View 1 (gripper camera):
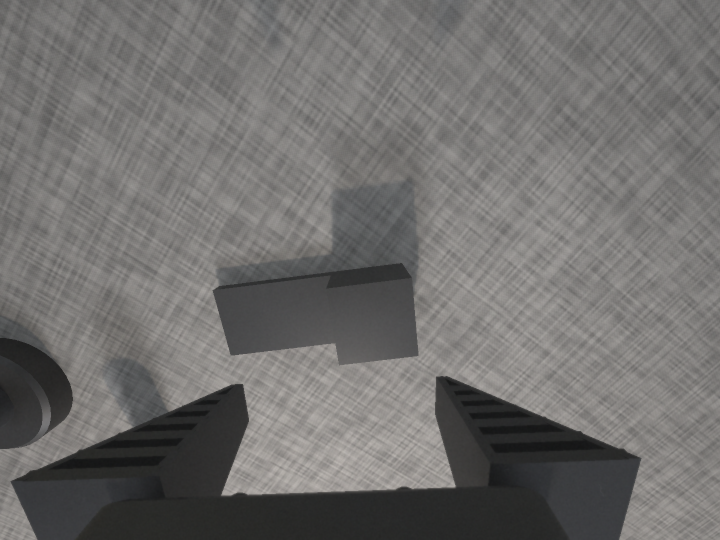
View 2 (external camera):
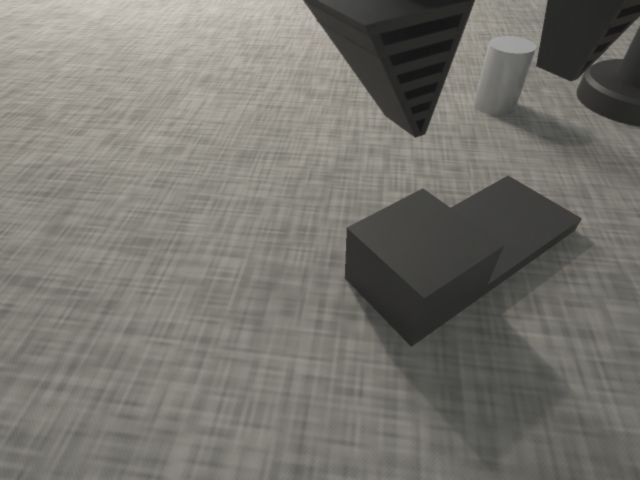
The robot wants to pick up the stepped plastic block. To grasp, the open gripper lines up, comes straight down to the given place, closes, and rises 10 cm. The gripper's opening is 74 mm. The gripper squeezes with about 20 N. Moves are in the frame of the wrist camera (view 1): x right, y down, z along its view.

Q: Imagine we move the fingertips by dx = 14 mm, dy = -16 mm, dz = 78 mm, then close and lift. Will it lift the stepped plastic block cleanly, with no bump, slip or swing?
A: Yes.
